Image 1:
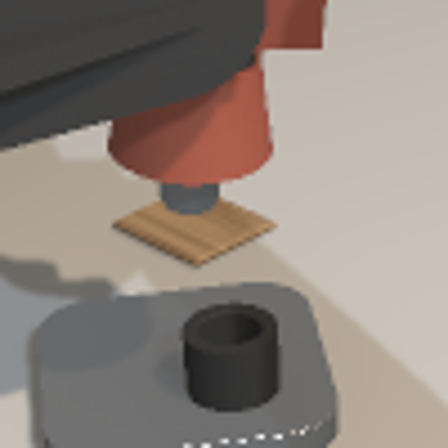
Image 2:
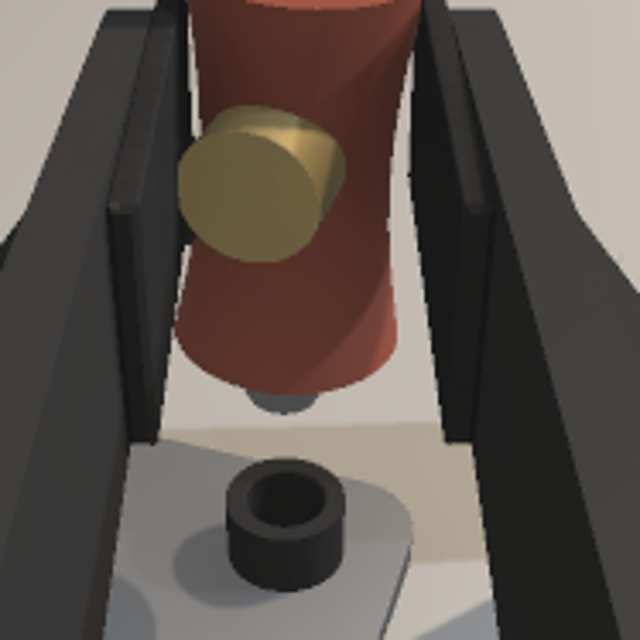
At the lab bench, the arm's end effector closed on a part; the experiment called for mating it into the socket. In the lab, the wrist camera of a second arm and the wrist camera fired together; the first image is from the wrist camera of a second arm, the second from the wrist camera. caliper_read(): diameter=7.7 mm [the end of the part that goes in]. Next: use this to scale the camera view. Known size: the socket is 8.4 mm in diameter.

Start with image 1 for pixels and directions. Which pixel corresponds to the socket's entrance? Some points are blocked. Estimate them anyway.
(229, 327)
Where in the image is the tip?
(189, 203)
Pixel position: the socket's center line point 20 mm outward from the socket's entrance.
(221, 196)
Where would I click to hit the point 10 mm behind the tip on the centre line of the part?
(190, 133)
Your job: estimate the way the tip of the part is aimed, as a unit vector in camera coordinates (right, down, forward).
[-0.07, 0.87, 0.49]
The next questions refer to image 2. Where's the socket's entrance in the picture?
(285, 497)
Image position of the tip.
(282, 394)
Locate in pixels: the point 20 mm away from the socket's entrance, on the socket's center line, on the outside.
(283, 366)
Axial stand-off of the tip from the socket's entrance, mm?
20 mm
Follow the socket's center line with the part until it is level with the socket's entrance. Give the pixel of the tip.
(283, 526)
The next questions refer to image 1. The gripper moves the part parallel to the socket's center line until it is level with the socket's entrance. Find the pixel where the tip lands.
(199, 335)
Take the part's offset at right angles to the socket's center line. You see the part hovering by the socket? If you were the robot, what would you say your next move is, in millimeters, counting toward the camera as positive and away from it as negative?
-1 mm
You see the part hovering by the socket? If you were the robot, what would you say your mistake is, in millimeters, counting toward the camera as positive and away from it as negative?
+1 mm
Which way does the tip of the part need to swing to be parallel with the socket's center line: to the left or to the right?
Right
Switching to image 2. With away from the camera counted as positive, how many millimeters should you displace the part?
4 mm
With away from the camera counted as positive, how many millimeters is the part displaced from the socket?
-4 mm
